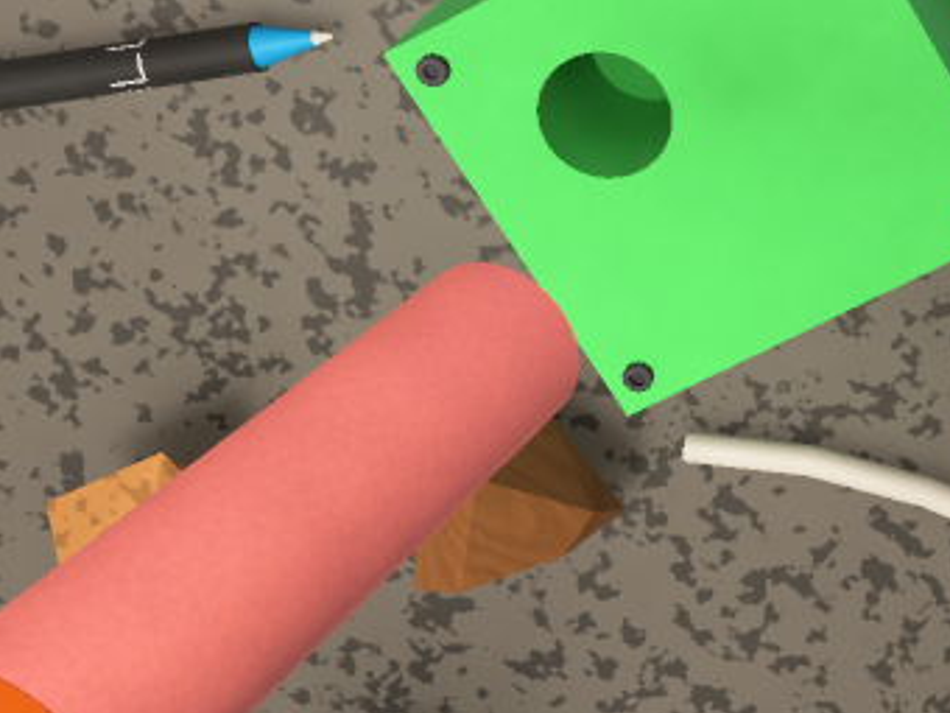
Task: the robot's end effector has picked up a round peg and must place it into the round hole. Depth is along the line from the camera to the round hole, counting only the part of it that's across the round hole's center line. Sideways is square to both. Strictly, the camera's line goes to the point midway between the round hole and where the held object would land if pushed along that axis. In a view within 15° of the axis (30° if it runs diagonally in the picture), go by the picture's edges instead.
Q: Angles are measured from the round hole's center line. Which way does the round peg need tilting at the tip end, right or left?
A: Left
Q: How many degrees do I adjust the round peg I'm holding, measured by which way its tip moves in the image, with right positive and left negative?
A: -12°
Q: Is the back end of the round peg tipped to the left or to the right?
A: left
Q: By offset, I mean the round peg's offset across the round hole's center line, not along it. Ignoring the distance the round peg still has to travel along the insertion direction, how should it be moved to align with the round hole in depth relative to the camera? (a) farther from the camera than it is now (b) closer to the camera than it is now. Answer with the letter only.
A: a
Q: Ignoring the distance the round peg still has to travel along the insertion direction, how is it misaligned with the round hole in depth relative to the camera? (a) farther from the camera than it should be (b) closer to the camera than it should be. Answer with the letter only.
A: b
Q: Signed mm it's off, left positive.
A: -3.7 mm
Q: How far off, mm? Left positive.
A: -3.7 mm
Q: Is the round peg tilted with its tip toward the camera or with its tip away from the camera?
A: It's tilted 10° with its tip toward the camera.
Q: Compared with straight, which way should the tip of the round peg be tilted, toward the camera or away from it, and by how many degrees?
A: Away from the camera, 10°
